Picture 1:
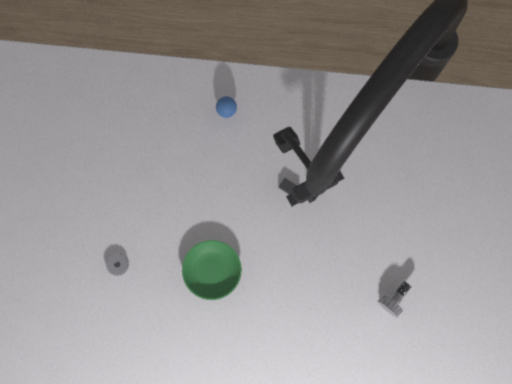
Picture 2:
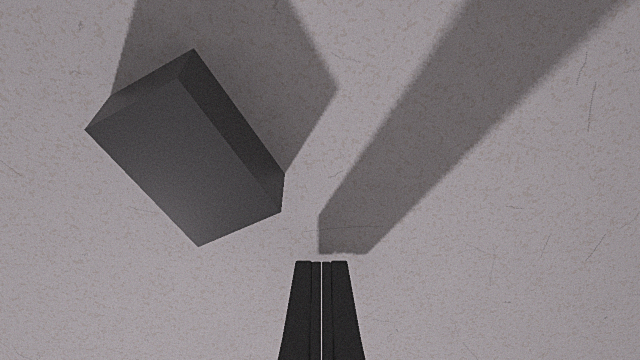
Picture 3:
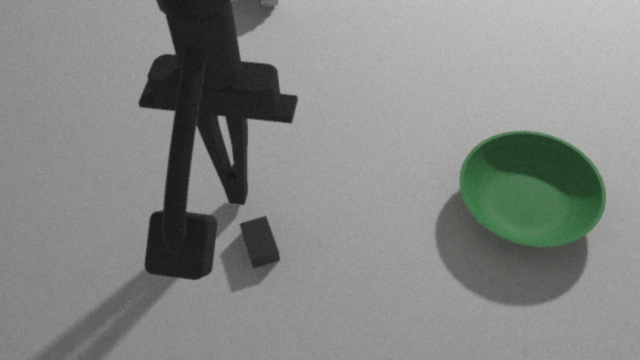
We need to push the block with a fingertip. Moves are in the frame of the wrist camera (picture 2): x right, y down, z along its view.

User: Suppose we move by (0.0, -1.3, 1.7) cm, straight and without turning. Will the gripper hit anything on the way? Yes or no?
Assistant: Yes

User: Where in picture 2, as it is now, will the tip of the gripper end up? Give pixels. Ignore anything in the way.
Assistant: (321, 225)

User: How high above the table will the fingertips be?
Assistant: -1.5 cm
